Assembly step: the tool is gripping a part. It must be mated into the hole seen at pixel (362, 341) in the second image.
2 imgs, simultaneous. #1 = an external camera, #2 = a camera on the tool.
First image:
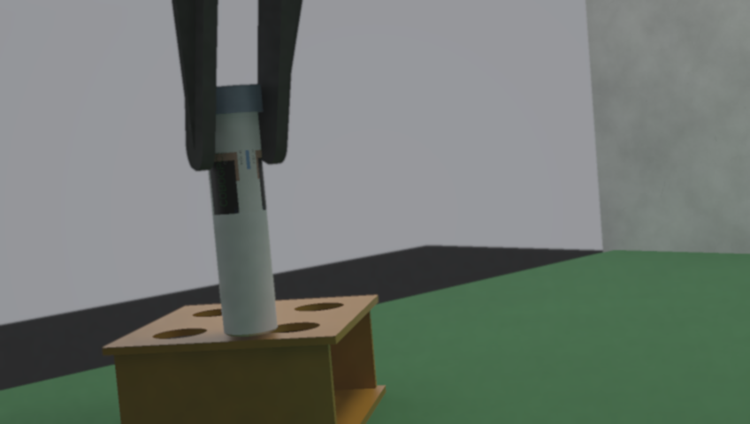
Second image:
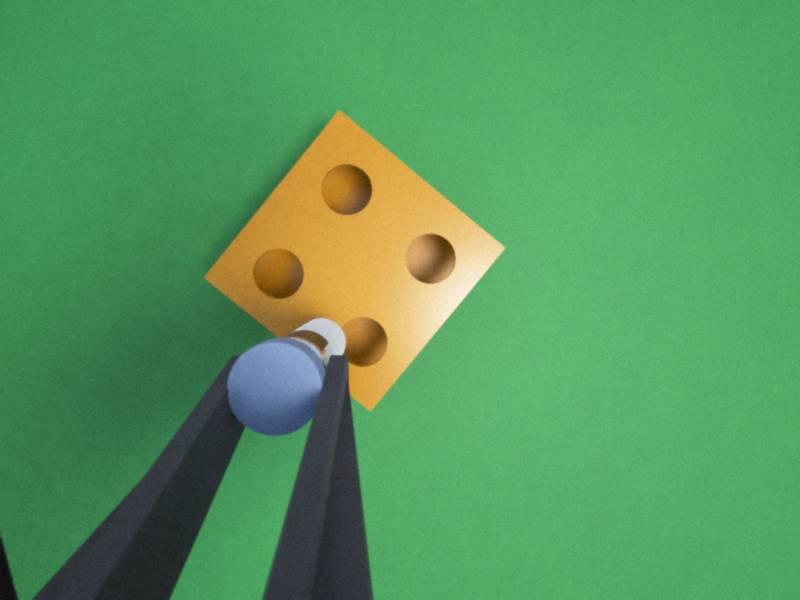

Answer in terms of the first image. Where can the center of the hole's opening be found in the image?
[292, 327]
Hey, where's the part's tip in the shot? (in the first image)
[251, 331]
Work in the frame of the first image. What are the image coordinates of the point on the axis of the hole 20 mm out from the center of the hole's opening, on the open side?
[287, 276]
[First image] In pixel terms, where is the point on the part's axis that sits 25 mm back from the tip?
[244, 266]
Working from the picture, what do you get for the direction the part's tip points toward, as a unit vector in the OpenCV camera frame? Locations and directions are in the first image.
[0.08, 0.99, 0.07]
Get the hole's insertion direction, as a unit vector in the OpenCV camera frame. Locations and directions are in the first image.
[0.08, 0.99, 0.07]
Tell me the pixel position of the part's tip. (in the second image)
[321, 341]
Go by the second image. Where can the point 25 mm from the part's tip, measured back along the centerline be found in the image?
[313, 350]
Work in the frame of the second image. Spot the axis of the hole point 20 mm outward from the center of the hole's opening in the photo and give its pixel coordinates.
[359, 348]
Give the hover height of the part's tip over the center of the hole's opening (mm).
1.2
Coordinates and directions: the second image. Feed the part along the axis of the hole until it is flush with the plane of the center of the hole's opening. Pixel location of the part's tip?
[322, 341]
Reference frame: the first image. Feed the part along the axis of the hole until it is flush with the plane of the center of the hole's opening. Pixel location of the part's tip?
[251, 334]
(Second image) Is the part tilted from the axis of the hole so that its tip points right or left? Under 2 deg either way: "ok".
ok
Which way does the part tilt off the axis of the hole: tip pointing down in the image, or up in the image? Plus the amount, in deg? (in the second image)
0 deg
